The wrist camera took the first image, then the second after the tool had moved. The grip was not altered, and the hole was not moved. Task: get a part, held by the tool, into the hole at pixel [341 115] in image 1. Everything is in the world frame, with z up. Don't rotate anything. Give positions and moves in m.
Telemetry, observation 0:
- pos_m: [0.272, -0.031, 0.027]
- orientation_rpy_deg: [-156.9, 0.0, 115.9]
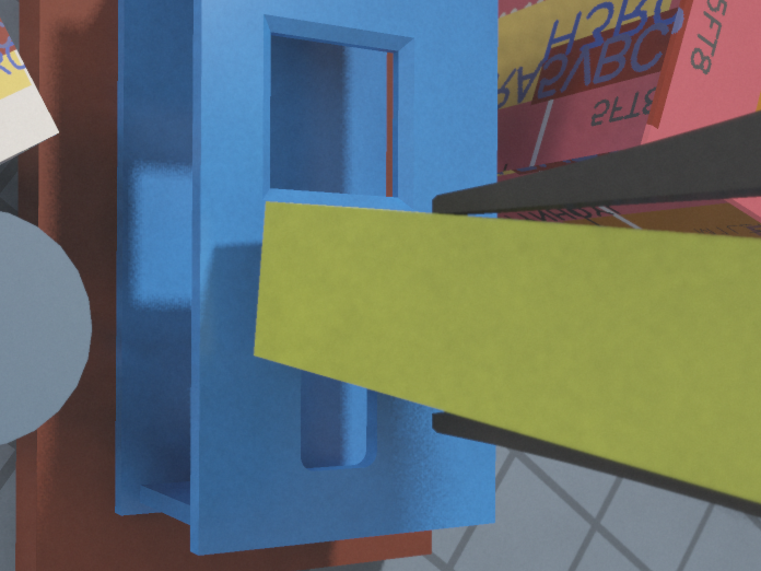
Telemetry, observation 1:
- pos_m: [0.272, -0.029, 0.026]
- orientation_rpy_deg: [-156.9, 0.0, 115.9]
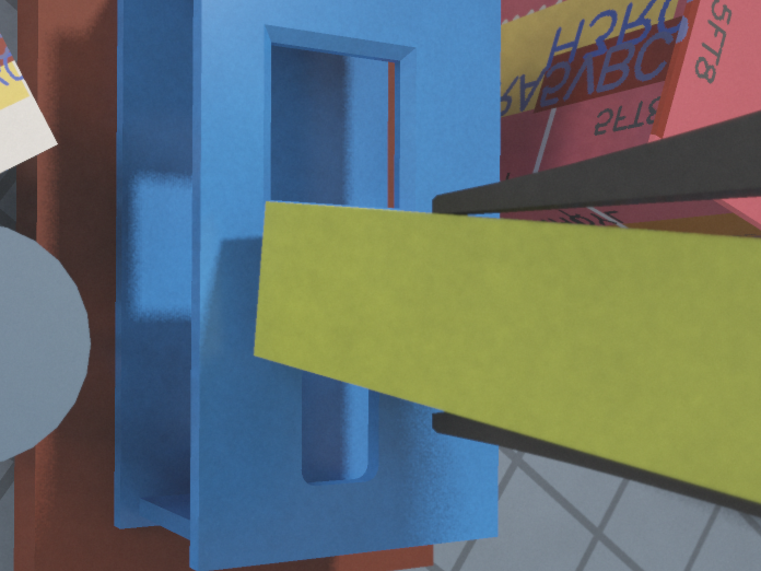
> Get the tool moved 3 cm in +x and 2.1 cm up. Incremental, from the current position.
[0.030, 0.000, 0.021]
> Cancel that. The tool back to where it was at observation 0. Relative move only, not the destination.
[0.000, -0.002, 0.001]
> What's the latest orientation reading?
[-156.9, 0.0, 115.9]
